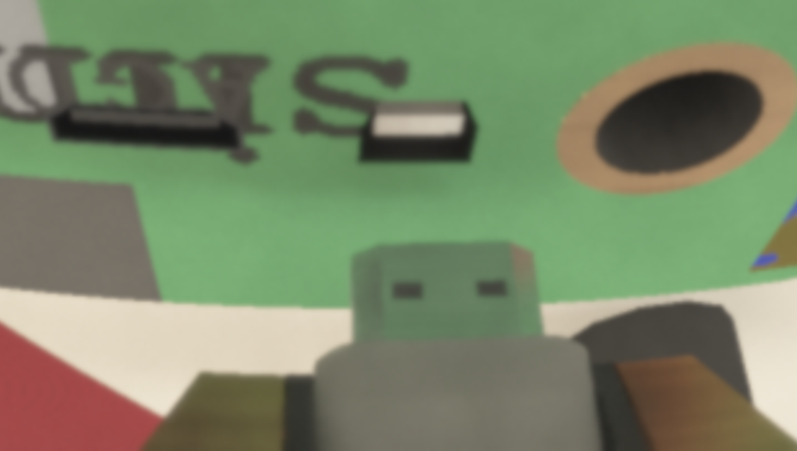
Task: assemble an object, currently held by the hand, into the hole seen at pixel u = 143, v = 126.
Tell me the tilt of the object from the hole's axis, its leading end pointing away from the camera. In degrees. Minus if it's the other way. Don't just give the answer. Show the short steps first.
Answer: If it were straight, the object would be seen about 62° from end-on
It's seen about 61° from end-on
Its rear end leans 62 - 61 = 1° toward the camera, so its leading end points away from the camera
So: 1
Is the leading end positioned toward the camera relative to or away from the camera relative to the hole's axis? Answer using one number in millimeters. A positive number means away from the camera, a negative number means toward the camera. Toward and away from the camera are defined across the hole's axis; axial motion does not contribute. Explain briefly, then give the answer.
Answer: Leading end at [442, 255], hole at [143, 126]
Gap along the axis ≈ 5.8 mm
Pushed straight in, it lands at [437, 192]
Its miss has a component of 56.0 px away from the camera
Scale that way ≈ 7.16 px/mm
Offset = 56.0 / 7.16 = 7.8 mm
So: 7.8
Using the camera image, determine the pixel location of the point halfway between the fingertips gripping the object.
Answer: [449, 395]
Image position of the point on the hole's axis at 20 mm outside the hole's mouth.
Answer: [106, 376]
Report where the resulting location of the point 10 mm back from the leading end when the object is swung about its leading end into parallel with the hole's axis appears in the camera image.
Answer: [450, 373]
